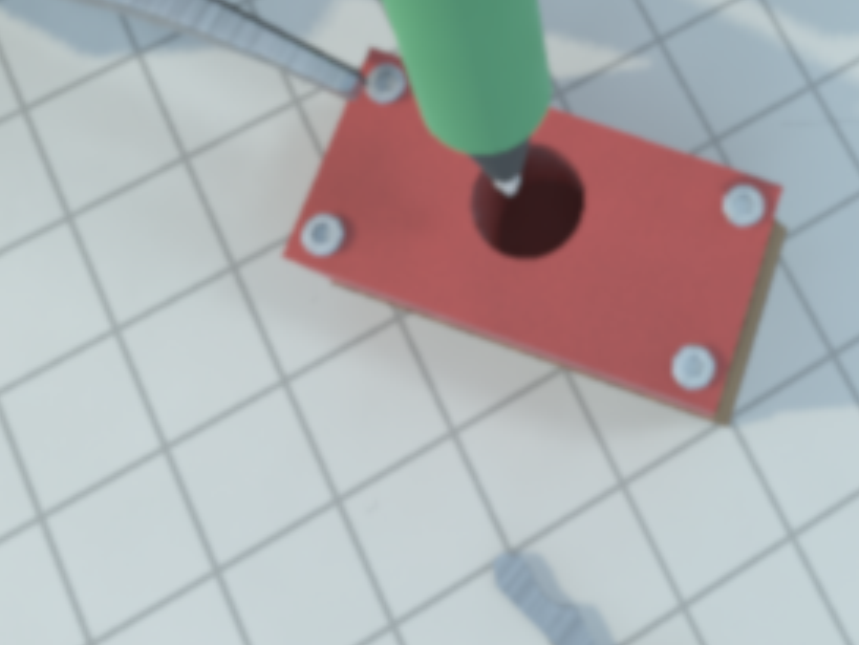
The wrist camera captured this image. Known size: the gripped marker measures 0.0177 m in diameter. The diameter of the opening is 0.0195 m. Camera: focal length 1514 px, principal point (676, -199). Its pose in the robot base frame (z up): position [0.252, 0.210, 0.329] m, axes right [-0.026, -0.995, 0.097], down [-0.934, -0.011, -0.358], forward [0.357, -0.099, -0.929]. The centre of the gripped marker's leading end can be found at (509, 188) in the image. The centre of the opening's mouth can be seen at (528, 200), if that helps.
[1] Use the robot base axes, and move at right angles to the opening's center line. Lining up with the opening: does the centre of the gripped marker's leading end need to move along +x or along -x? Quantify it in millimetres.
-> +x, 2.1 mm
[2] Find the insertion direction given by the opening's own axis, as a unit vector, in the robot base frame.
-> [-0.04, -0.10, -0.99]
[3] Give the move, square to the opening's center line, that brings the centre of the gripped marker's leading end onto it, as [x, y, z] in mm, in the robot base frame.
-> [2.1, -0.1, -0.1]
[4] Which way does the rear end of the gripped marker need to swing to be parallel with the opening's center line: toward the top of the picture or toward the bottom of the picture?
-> down
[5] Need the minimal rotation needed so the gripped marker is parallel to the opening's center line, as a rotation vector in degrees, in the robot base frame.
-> [-1, -11, 1]
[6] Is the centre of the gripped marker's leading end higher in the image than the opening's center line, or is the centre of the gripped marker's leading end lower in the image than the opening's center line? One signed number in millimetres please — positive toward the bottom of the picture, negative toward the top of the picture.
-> 2.1
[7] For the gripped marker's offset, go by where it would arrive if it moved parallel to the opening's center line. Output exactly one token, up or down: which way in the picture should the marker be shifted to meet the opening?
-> up
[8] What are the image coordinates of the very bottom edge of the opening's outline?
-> (525, 260)
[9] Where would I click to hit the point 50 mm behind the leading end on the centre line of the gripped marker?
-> (473, 45)
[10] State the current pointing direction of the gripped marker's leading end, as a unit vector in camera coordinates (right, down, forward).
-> [0.00, 0.57, 0.82]
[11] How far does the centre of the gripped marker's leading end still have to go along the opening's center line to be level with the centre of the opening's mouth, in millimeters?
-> Can't tell exactly from nearly end-on: roughly 18 to 46 mm. A side view would settle it.
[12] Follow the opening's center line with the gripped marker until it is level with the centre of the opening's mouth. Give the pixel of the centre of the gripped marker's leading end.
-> (527, 213)
